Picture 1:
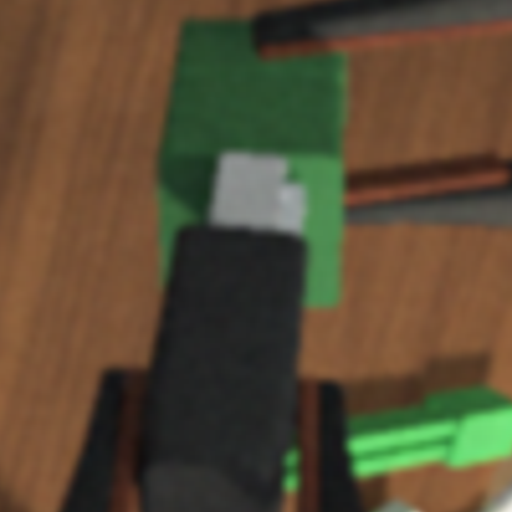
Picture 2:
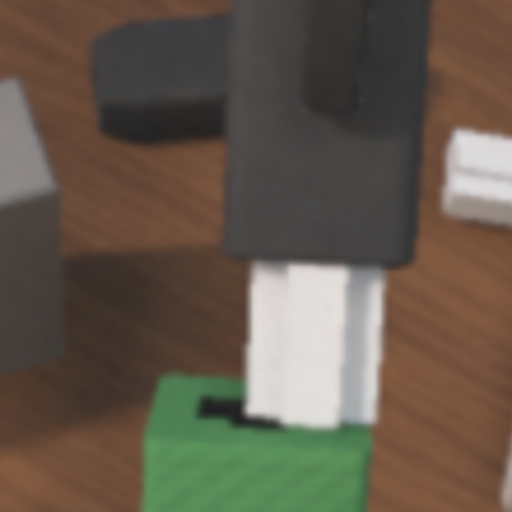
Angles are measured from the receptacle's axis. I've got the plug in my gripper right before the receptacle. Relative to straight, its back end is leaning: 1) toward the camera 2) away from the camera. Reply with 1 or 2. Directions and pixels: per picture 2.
2
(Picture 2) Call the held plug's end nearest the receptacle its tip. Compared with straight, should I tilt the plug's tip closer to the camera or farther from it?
Farther from the camera.
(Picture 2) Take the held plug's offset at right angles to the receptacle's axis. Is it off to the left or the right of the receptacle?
right
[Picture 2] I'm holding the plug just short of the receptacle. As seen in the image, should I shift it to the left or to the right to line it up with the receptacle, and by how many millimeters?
To the left, 4.8 mm
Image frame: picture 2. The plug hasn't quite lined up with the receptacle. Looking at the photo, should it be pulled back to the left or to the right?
It should be pulled back to the left.
